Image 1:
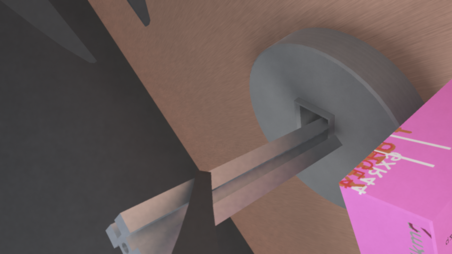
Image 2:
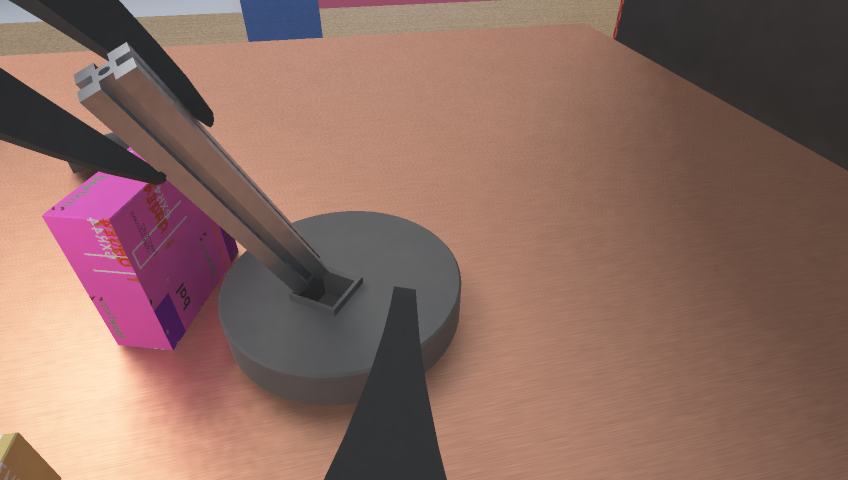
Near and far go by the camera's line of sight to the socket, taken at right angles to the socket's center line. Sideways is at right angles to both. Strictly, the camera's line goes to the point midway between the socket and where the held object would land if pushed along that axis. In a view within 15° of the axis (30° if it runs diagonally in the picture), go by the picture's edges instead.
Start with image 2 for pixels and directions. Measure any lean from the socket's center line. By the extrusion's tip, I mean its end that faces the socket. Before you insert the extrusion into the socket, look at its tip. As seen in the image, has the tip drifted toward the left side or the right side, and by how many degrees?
The right side, 21 degrees
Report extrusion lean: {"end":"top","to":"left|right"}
{"end":"top","to":"left"}
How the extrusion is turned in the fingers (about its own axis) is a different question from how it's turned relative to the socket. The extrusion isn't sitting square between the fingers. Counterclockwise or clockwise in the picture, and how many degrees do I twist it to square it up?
Counterclockwise, 30°
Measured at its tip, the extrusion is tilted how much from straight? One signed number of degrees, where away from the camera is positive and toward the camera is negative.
+13°
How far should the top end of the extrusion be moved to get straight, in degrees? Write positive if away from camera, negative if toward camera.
+13°
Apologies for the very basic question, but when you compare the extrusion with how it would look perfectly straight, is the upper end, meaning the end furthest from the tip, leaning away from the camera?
No
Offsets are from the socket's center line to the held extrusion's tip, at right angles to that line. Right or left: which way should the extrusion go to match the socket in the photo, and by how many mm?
Right, 8.7 mm
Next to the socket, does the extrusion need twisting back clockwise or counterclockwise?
counterclockwise
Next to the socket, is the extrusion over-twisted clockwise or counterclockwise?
clockwise
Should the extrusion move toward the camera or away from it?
toward
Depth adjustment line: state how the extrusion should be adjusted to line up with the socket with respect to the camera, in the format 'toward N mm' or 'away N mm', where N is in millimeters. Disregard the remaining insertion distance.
toward 7.9 mm
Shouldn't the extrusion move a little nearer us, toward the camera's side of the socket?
Yes
